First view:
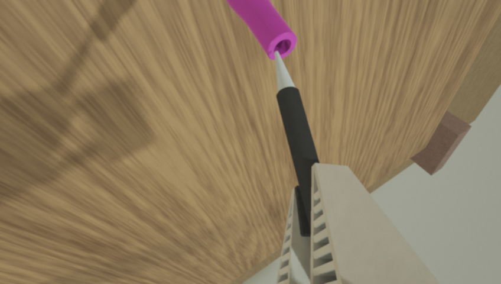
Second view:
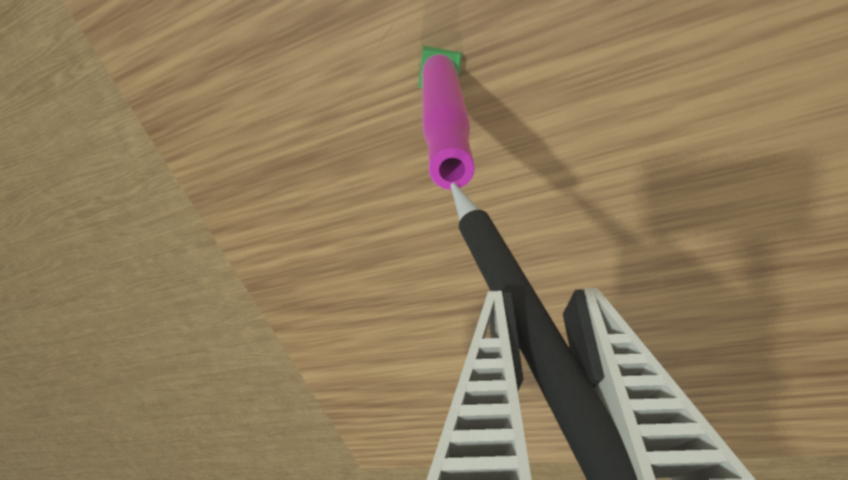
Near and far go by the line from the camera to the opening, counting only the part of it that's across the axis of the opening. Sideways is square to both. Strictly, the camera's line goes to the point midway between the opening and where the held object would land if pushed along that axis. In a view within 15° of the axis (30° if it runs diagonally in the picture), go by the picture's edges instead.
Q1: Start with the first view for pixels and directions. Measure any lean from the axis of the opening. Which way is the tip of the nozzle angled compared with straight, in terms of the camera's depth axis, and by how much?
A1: Toward the camera, 5°

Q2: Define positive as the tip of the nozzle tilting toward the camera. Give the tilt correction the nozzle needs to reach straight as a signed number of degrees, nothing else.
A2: -5

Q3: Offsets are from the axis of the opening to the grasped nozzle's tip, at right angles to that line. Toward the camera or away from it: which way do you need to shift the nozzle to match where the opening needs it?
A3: Away

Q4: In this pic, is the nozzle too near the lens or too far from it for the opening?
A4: Too near

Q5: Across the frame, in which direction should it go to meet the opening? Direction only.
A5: right

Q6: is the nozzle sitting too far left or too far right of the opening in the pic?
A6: too far left

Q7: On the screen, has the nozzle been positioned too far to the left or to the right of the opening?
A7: It has been positioned too far to the left.

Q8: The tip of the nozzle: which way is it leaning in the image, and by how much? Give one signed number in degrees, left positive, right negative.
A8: -17°

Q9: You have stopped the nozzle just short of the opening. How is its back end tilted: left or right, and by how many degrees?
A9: Left, 17°

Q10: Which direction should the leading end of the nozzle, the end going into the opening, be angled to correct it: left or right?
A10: left
